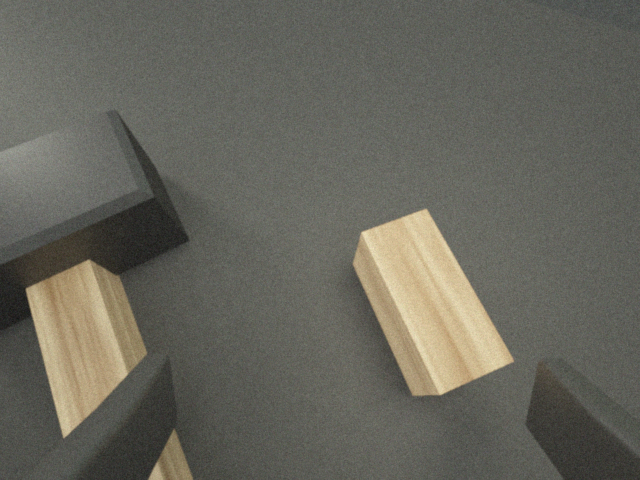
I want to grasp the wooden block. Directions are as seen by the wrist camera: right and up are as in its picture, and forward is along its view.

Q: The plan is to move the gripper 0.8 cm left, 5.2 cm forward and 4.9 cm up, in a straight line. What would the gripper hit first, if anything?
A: The wooden block

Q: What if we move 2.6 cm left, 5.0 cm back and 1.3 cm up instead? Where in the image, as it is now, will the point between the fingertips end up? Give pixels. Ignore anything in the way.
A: (193, 451)
